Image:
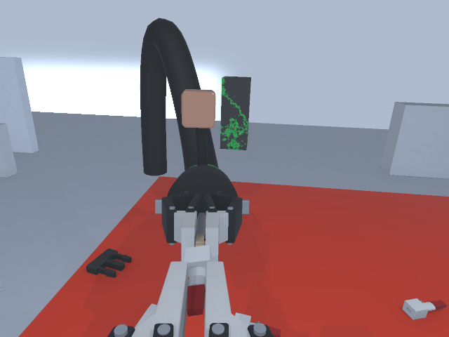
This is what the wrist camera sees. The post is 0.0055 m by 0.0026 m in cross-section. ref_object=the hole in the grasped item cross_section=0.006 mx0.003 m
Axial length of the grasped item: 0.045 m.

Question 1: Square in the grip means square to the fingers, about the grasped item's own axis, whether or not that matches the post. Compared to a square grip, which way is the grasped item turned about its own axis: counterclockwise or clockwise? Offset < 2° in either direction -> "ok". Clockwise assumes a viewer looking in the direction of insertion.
counterclockwise
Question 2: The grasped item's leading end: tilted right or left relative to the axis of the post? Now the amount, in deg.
0°
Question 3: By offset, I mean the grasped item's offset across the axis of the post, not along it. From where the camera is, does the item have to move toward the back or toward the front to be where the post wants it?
back
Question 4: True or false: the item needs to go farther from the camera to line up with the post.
True
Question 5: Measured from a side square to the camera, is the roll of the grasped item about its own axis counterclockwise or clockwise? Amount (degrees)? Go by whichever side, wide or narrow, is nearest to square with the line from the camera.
counterclockwise, 12°
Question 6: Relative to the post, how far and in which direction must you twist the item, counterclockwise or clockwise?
Twist it 9° clockwise.
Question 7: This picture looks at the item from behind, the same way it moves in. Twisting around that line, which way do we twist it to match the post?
Clockwise.
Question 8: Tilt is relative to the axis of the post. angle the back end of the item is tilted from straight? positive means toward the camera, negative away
-12°
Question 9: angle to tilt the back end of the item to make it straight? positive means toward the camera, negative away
+12°
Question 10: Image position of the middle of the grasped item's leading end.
(198, 255)
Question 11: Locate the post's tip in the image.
(199, 247)
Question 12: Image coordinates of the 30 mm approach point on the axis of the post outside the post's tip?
(198, 266)
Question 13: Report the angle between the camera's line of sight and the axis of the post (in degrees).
20°
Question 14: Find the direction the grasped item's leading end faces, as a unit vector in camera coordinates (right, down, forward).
[-0.04, -0.29, 0.95]
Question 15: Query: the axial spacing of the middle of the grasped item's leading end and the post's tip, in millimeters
17.9 mm
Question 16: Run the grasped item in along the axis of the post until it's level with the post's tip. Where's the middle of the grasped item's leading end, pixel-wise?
(199, 244)
